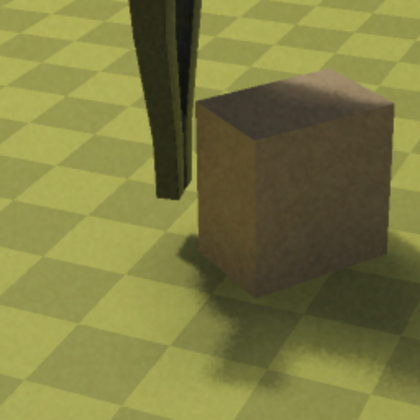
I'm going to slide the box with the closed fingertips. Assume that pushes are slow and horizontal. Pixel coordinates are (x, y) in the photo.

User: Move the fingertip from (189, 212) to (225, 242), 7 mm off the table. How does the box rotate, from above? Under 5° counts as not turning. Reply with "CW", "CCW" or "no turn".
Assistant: CCW
